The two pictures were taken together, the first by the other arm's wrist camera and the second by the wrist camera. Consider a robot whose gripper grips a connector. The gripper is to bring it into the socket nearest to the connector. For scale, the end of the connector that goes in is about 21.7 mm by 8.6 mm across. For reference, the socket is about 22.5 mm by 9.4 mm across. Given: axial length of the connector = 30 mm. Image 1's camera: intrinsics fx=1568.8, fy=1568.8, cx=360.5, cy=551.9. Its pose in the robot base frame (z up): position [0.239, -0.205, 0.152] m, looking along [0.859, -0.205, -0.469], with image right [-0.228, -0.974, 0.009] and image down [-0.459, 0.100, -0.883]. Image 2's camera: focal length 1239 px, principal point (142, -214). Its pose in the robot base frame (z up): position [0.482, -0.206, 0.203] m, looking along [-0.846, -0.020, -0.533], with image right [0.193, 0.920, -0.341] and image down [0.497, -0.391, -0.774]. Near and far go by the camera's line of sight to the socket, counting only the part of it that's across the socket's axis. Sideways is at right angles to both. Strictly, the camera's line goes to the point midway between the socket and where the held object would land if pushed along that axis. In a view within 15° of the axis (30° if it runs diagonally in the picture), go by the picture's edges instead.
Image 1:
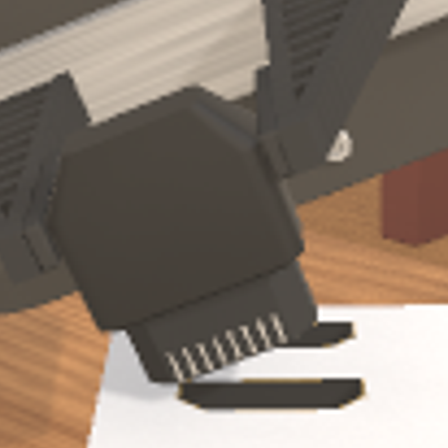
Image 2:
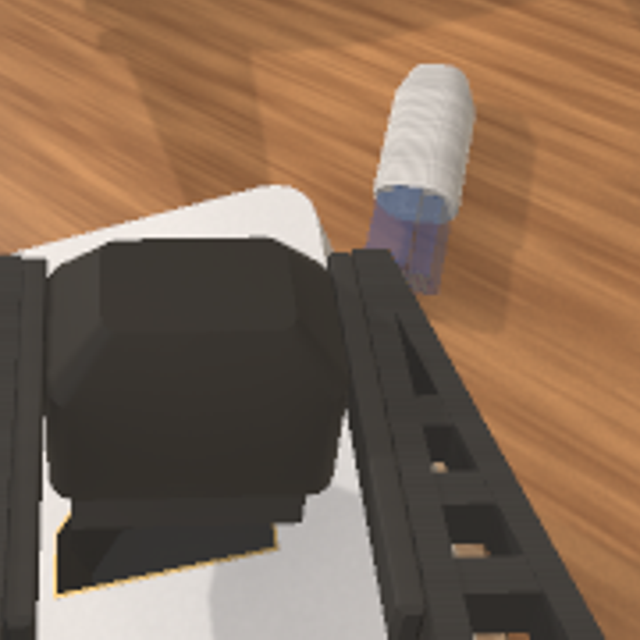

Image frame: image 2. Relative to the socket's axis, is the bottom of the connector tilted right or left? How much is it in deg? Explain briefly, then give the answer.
Bottom at (184, 481)
20 mm back along its center line: (191, 354)
If it were straight, that would be at (111, 374)
The difference has a component of 77.2 px right
At about 11.74 px/mm, that's 77.2 / 11.74 = 6.6 mm
Its back end leans asin(6.6 / 20) = 19° that way, so its bottom points left
Answer: 19 deg left
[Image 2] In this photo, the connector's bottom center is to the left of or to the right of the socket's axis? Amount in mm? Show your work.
Bottom at (184, 481), socket at (161, 520)
Gap along the axis ≈ 5.9 mm
Pushed straight in, it lands at (203, 510)
Its miss has a component of 40.5 px right
Scale that way ≈ 10.61 px/mm
Offset = 40.5 / 10.61 = 3.8 mm
Answer: 3.8 mm right
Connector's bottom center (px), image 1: (234, 350)
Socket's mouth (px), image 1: (271, 394)
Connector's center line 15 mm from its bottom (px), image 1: (184, 238)
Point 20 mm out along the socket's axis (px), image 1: (268, 234)
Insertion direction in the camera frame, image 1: [-0.01, 0.88, 0.47]
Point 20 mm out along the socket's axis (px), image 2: (89, 420)
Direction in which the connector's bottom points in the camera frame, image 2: [-0.02, 0.86, 0.52]
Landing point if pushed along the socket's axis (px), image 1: (235, 395)
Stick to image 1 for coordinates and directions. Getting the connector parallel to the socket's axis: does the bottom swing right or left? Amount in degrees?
21 deg left
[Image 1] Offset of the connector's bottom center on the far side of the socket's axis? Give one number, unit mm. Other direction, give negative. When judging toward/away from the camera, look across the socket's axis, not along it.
-0.1
